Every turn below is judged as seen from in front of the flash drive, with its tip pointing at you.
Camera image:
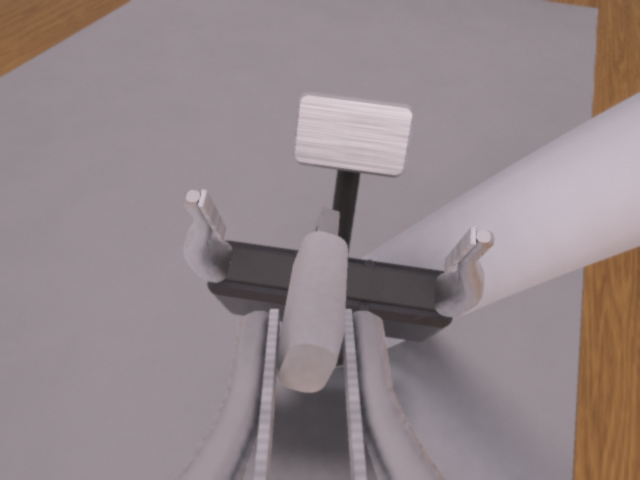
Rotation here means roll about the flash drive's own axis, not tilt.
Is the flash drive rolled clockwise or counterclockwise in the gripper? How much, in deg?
counterclockwise, 17°
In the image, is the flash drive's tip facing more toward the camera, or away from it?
away
